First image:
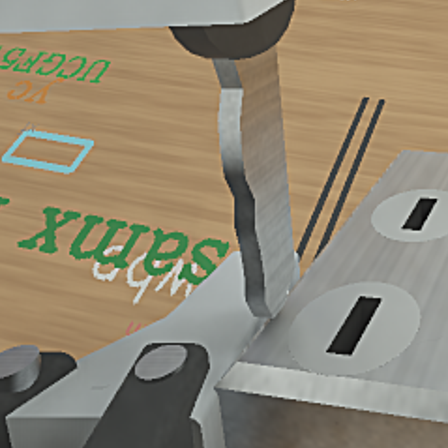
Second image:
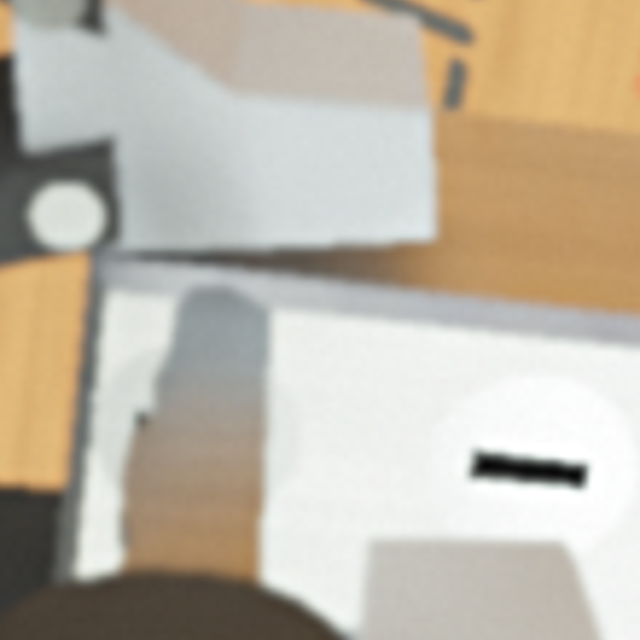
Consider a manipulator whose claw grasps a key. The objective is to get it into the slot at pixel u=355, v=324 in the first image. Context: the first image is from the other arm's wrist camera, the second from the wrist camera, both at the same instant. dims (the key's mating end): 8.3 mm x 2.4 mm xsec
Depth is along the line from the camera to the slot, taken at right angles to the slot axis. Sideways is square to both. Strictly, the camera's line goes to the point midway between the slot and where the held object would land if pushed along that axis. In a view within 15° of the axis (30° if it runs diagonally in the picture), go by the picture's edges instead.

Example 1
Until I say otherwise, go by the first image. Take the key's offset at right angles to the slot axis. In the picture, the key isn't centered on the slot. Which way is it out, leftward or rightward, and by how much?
Leftward, 9 mm
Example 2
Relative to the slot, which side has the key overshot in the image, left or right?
Left
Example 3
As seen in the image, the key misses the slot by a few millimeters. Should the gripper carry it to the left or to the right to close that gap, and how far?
To the right, 9 mm
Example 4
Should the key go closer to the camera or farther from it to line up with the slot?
Closer
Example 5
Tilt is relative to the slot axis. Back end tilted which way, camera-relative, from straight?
Away from the camera.
